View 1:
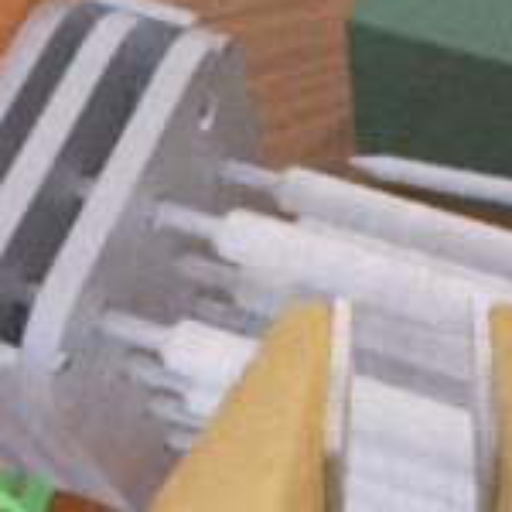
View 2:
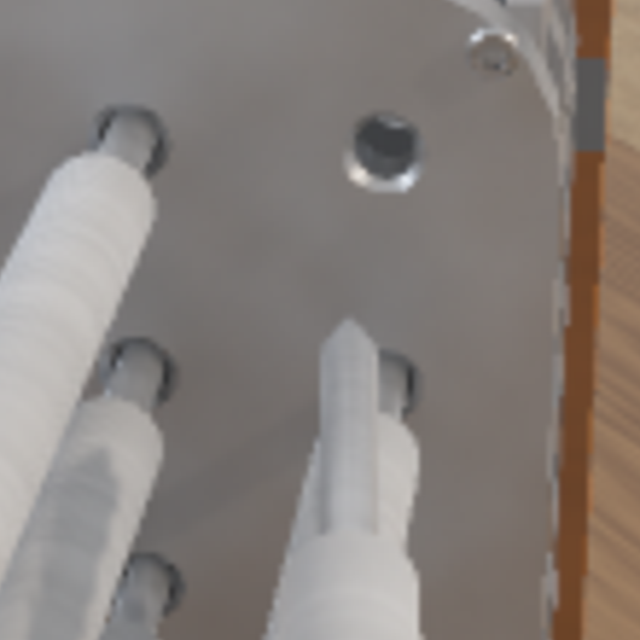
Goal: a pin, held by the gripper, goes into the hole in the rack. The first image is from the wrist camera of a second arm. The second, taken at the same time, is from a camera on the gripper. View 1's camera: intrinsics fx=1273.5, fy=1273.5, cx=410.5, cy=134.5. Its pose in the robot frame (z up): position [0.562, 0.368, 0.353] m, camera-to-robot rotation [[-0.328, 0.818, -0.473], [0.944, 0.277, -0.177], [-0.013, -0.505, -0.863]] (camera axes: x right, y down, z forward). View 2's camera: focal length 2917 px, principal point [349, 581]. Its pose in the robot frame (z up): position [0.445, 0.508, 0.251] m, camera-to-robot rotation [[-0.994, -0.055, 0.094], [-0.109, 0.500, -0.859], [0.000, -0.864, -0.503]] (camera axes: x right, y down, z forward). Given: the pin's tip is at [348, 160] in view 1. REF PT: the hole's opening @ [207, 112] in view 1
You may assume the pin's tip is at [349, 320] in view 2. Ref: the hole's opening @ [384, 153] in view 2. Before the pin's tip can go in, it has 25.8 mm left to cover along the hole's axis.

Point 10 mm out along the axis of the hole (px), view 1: [261, 128]
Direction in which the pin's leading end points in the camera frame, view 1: [-0.97, -0.19, 0.12]
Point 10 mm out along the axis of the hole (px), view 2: [371, 202]
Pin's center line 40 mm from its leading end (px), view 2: [349, 607]
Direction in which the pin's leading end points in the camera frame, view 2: [0.00, -0.50, 0.86]
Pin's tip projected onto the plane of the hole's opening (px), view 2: [384, 181]
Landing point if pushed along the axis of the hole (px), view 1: [210, 119]
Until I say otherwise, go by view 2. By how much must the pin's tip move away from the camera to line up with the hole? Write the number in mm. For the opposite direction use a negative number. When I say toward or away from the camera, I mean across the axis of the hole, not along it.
-2.3
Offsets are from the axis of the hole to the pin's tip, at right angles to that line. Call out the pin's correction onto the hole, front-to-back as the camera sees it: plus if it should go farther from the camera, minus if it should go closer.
-2.3 mm
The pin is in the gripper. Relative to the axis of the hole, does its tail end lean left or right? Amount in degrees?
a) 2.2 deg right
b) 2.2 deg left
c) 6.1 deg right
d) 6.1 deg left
c
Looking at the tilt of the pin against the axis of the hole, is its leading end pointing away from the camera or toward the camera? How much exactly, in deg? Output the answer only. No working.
Away, 1.4 deg
